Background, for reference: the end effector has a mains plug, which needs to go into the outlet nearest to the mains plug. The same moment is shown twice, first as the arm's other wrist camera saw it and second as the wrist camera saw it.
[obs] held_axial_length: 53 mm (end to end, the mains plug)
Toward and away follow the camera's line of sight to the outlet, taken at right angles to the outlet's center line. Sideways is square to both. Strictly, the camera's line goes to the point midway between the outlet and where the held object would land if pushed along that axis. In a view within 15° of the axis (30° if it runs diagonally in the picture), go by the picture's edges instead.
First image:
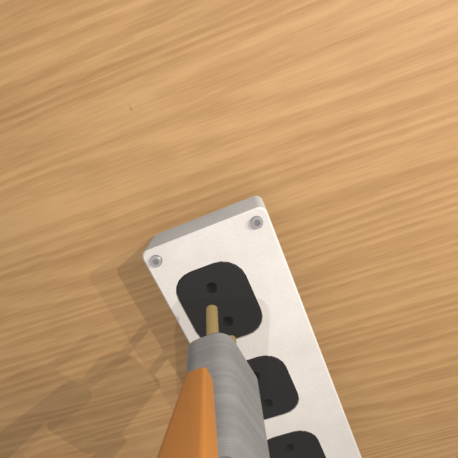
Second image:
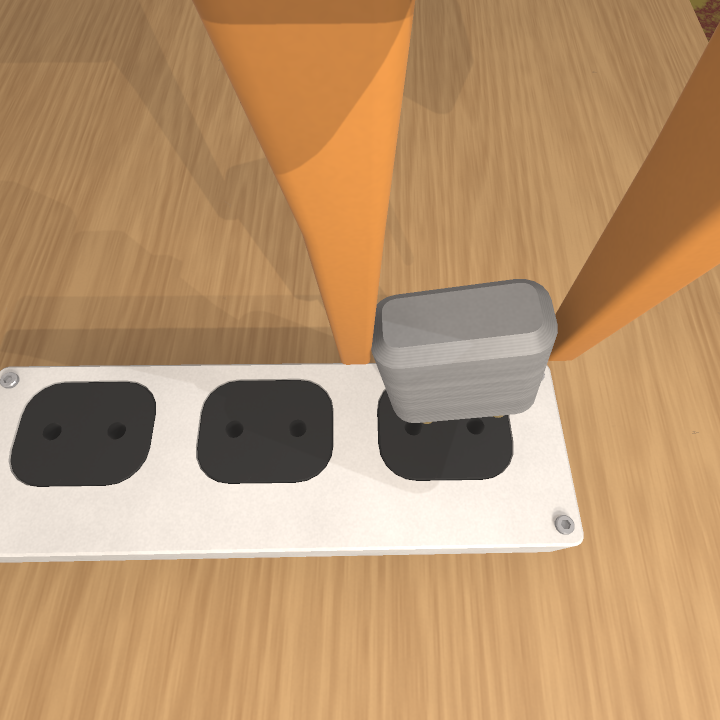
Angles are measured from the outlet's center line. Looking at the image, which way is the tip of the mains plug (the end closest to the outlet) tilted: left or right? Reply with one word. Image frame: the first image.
left
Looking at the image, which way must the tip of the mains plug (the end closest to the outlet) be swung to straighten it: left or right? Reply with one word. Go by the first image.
right
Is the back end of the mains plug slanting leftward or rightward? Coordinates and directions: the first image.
It slants rightward.
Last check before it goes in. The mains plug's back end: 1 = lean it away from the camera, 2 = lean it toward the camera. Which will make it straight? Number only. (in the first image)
2
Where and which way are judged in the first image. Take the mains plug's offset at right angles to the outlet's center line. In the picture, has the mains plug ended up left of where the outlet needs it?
No
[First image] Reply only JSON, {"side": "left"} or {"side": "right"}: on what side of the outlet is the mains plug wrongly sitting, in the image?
{"side": "right"}
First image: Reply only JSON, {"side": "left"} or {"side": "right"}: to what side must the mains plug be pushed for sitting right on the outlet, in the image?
{"side": "left"}
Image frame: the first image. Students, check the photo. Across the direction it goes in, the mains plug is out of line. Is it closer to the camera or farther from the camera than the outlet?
Closer
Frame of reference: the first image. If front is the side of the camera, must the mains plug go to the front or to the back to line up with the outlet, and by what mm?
To the back, 2 mm.
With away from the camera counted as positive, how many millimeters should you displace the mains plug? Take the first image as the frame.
2 mm
